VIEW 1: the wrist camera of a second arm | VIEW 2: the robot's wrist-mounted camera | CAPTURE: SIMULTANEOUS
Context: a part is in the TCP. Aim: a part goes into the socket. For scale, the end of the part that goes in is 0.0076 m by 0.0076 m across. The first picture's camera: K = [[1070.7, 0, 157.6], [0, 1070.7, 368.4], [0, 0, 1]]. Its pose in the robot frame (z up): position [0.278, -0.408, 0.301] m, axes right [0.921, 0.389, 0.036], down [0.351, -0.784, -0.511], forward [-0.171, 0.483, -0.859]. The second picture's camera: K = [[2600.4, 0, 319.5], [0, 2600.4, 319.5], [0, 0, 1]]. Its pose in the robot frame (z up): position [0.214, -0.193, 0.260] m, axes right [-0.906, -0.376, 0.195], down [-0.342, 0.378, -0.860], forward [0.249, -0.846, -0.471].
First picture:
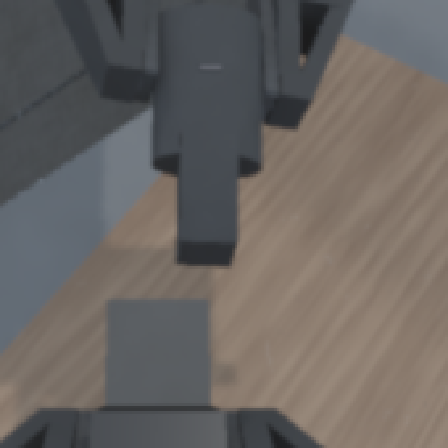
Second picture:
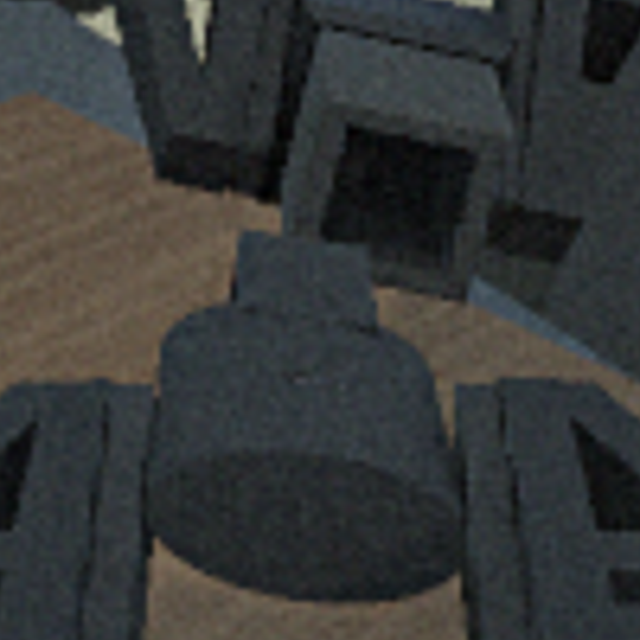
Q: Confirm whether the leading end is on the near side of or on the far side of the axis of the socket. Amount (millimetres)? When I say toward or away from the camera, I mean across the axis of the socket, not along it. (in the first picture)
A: 3 mm to the far side
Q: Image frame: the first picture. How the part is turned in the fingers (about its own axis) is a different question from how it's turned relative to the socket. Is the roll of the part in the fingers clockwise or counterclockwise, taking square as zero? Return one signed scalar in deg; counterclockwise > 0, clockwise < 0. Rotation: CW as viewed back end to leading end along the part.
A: -10
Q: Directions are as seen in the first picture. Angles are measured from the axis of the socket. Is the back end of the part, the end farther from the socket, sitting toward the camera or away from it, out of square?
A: Toward the camera
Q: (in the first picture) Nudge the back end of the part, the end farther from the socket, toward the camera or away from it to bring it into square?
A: Away from it
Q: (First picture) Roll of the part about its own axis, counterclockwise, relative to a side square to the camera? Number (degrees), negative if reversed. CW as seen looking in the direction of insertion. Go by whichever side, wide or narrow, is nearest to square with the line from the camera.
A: 5
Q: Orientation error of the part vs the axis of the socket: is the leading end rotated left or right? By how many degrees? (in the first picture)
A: 1° left
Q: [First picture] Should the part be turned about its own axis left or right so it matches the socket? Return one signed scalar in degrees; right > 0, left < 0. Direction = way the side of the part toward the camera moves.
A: -3
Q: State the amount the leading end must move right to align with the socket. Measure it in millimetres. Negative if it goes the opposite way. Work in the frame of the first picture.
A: -6
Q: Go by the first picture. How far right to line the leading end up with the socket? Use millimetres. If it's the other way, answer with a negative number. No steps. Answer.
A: -6
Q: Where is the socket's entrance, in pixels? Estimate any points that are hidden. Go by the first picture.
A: (158, 321)
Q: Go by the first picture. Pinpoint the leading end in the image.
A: (206, 254)
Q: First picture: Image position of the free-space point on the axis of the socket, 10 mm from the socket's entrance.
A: (158, 252)
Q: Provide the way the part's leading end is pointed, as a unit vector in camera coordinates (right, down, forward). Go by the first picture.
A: [-0.02, 0.94, -0.33]
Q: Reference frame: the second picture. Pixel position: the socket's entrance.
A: (397, 201)
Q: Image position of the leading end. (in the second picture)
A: (292, 296)
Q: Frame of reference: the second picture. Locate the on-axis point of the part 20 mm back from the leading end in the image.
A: (300, 406)
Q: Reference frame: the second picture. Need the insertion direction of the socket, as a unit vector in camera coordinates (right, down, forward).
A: [-0.03, -0.39, 0.92]
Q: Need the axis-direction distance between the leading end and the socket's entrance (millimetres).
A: 12
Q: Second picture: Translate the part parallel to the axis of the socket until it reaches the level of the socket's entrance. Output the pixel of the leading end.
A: (289, 227)
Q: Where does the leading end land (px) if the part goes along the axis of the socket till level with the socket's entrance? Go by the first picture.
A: (207, 333)
